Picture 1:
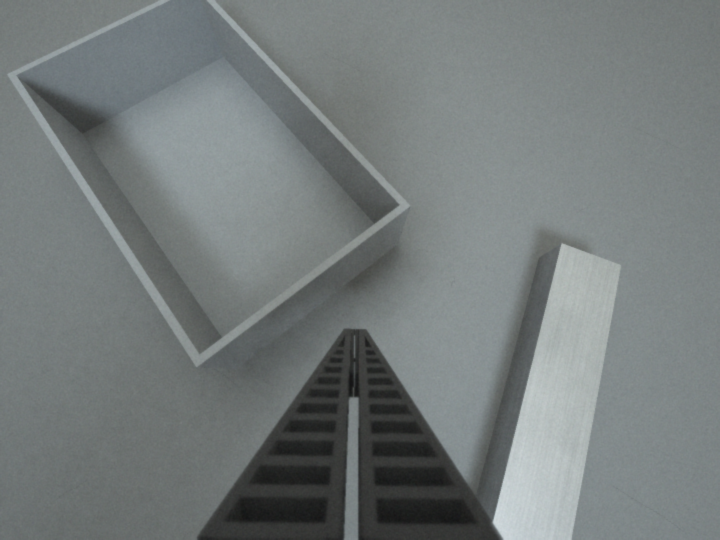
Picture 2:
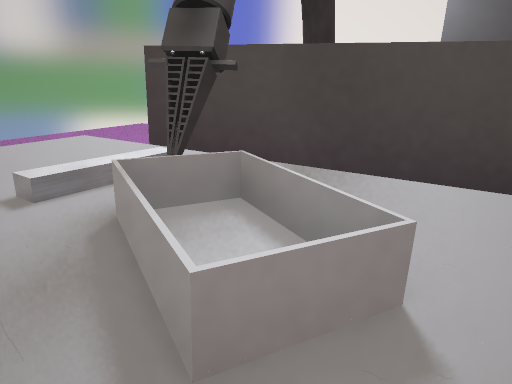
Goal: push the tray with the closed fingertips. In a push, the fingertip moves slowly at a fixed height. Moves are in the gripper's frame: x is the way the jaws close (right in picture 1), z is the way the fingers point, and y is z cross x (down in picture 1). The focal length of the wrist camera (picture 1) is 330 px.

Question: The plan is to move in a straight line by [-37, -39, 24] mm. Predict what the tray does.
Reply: It slides along with almost no turn.

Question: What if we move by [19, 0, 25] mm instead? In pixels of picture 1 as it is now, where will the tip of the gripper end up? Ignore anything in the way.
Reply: [388, 320]

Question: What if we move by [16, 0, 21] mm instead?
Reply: [384, 322]

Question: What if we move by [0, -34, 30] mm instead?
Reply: [356, 258]

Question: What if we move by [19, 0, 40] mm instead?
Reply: [387, 310]

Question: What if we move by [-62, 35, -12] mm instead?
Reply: [225, 414]

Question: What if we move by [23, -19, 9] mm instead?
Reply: [401, 297]

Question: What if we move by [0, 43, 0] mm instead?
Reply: [353, 413]
